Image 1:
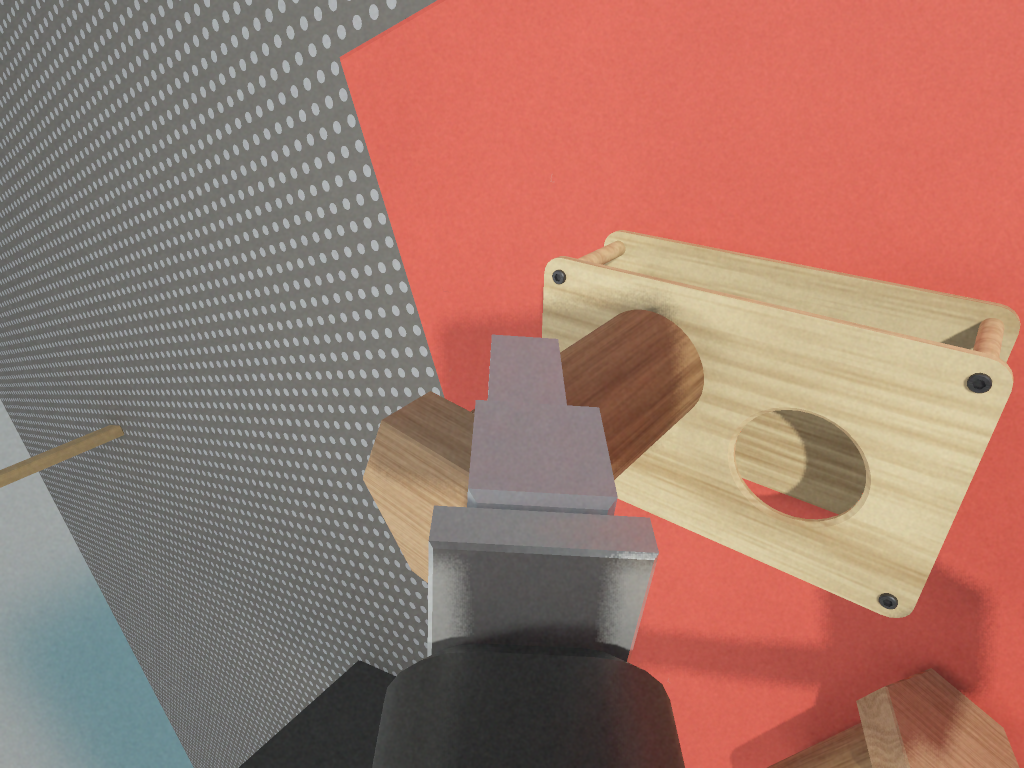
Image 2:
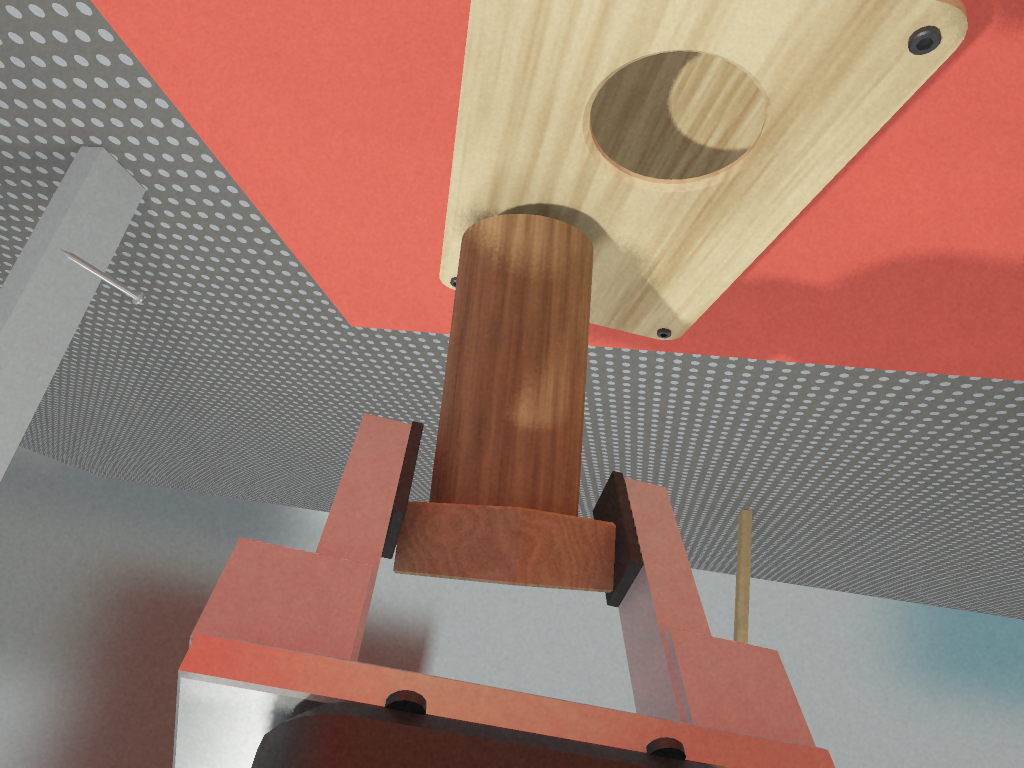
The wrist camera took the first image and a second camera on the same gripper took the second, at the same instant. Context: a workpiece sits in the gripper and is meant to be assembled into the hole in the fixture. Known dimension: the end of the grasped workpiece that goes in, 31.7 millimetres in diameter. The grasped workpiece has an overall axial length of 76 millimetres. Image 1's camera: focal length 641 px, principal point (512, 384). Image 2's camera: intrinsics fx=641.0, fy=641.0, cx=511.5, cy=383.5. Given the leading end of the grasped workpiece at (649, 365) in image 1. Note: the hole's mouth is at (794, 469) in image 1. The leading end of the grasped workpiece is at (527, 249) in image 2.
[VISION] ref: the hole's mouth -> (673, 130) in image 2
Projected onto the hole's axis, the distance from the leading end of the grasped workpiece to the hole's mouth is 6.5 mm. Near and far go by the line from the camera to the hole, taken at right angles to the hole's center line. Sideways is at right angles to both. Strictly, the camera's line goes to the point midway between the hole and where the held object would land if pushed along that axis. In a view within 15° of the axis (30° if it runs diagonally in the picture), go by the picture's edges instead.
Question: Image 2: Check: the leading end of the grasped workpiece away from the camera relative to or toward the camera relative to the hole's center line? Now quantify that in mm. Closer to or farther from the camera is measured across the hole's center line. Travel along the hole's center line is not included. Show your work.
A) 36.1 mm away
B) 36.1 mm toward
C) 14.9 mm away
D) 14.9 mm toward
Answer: Image 2: leading end at (527, 249), hole at (673, 130)
Image 1: leading end at (649, 365), hole at (794, 469)
Let g be the gap along the axis, d the offset away from image 2's camera, and s the offset to the right in image 2
s ≈ -26.4 mm
In image 2 it looks 27.3 mm out along the axis: 0.7 g + 0.7 d + 0.1 s = 27.3
In image 1 it looks -43.3 mm across the axis (right is positive): -0.93 d + 0.37 s = -43.3
Solving: g = 6.7 mm, d = 36.1 mm
So: A
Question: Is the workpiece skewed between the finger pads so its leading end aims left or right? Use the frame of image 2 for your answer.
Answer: Left
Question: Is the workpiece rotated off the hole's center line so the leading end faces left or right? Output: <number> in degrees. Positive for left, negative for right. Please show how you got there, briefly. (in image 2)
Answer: Leading end at (527, 249)
50 mm back along its center line: (508, 455)
If it were straight, that would be at (487, 446)
The difference has a component of 20.2 px right
At about 4.65 px/mm, that's 20.2 / 4.65 = 4.3 mm
Its rear end leans asin(4.3 / 50) = 5° that way, so its leading end points left
So: 5
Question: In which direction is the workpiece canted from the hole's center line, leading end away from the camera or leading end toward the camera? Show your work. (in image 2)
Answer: If it were straight, the workpiece would be seen about 56° from end-on
It's seen about 62° from end-on
Its rear end leans 62 - 56 = 6° away from the camera, so its leading end points toward the camera
So: Toward
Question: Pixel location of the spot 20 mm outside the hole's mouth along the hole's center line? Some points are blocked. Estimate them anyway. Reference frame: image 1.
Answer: (770, 509)
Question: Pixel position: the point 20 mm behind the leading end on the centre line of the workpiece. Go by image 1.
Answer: (605, 399)
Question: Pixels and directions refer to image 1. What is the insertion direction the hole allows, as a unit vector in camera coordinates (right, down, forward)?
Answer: [0.60, -0.38, 0.70]
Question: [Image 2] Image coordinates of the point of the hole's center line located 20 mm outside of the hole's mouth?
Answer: (664, 215)
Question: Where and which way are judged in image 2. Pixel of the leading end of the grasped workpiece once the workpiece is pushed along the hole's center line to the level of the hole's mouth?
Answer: (531, 227)
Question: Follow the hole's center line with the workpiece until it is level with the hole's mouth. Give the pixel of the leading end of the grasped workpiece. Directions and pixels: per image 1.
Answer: (659, 356)
